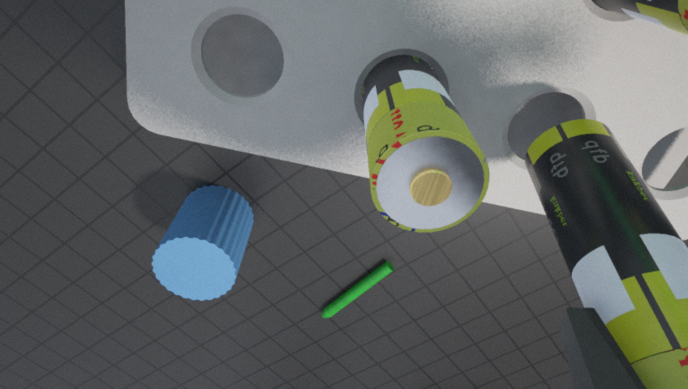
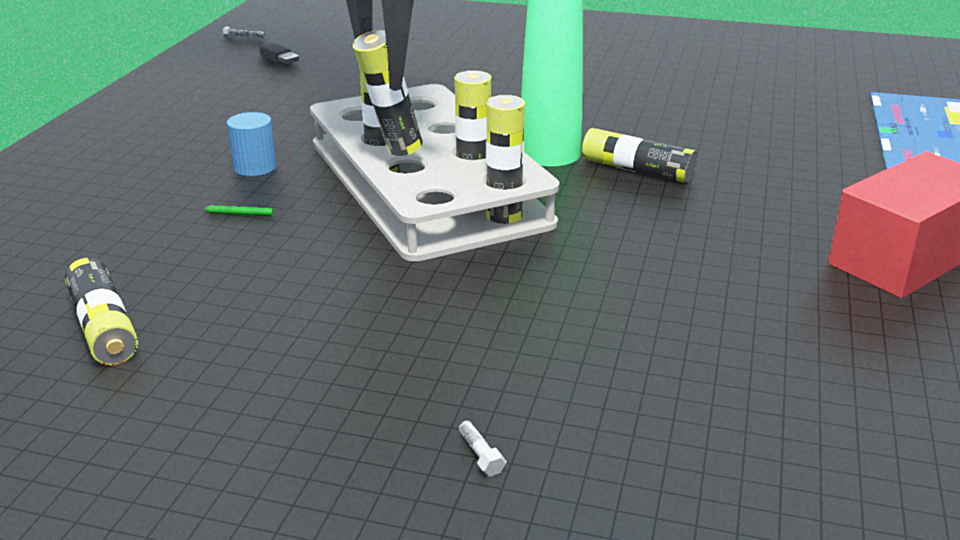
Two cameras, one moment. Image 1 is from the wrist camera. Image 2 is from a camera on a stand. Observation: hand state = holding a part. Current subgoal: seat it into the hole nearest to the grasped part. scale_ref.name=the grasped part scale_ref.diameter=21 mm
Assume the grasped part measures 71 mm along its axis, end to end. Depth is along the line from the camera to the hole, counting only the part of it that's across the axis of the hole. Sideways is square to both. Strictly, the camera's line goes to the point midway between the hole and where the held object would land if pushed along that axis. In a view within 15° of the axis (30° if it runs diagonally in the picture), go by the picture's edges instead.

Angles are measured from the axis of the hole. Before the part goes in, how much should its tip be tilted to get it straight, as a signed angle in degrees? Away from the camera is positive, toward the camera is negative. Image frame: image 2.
-10°
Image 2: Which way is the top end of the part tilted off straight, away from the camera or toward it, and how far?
Toward the camera, 10 degrees
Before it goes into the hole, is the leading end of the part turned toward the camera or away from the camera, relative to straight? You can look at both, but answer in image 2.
away
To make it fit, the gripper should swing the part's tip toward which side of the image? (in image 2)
Left
